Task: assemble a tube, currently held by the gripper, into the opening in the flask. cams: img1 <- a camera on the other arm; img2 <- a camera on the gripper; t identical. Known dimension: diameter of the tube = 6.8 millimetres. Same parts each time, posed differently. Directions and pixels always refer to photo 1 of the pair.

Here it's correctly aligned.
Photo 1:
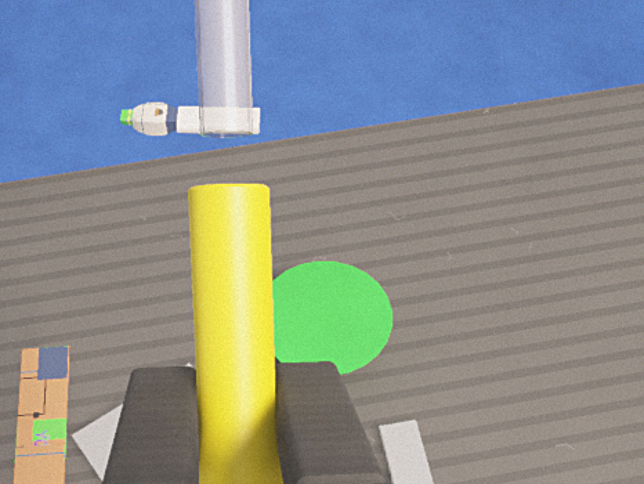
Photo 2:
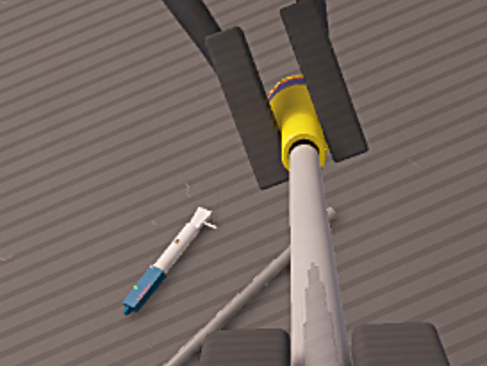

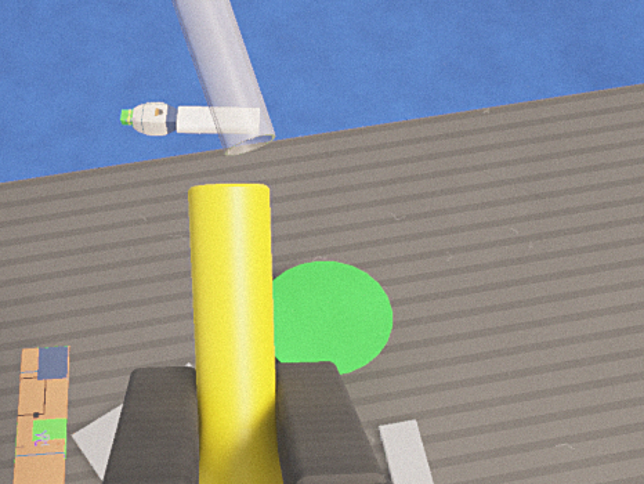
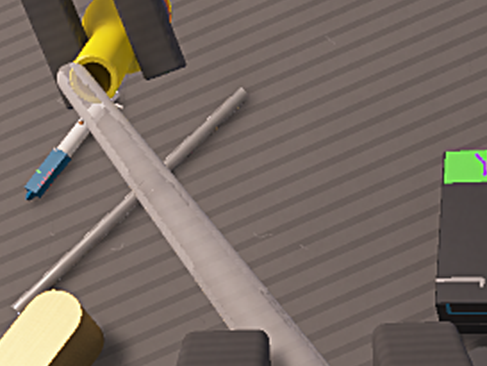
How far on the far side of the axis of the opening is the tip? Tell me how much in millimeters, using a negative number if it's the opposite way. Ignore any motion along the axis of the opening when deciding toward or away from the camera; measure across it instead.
-2

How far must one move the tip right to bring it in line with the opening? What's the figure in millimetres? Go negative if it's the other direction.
-3

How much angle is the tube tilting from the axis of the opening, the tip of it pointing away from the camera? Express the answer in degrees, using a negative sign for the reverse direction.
-7

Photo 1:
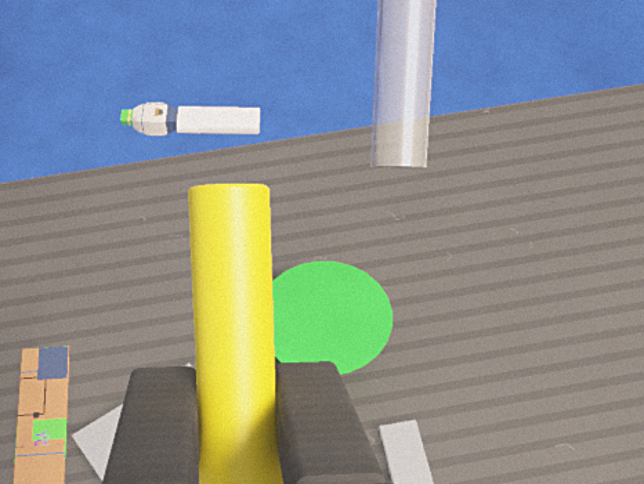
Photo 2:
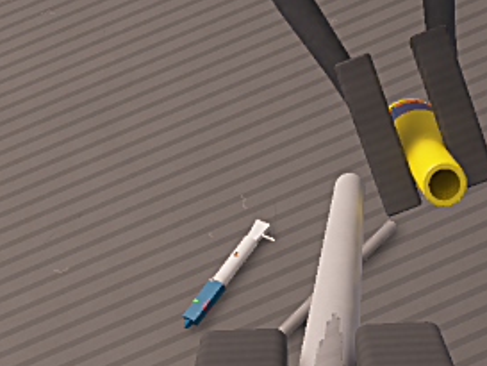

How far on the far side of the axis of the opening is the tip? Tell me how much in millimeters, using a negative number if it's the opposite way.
-5

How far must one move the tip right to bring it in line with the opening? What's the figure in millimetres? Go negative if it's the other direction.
-21

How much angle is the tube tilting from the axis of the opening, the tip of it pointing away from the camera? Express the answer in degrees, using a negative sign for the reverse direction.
3

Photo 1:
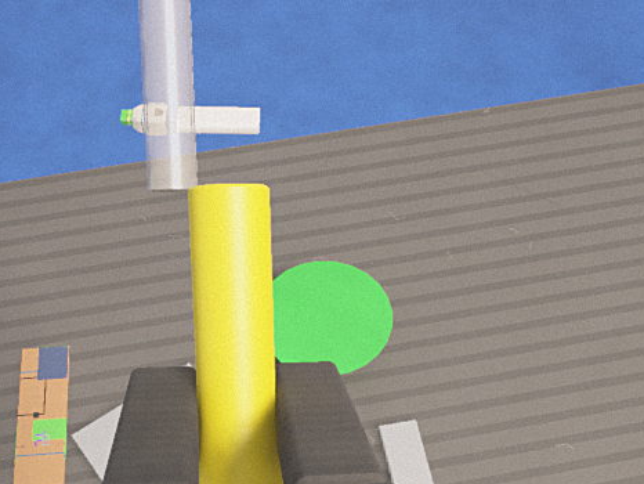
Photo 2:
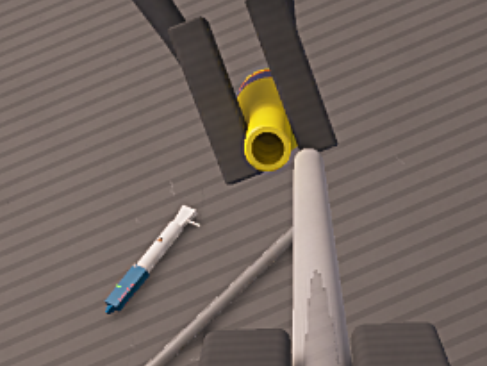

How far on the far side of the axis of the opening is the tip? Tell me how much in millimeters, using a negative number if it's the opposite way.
6

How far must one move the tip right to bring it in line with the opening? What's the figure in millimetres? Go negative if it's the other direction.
7

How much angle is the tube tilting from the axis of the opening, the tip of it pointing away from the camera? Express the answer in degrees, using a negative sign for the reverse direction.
0

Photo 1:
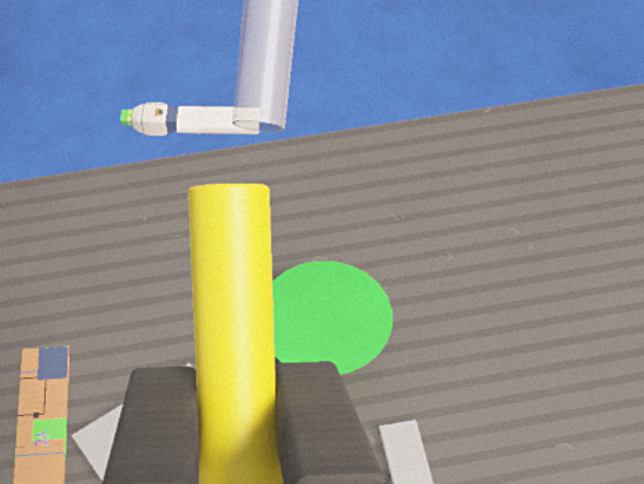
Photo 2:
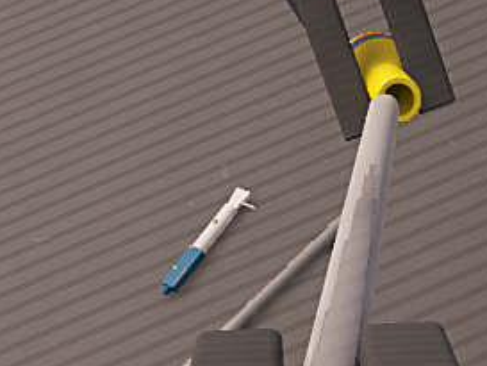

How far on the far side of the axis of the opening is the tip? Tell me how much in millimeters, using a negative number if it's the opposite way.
0

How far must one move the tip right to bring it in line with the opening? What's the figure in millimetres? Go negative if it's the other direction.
-4

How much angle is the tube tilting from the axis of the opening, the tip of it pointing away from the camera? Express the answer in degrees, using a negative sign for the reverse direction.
-2
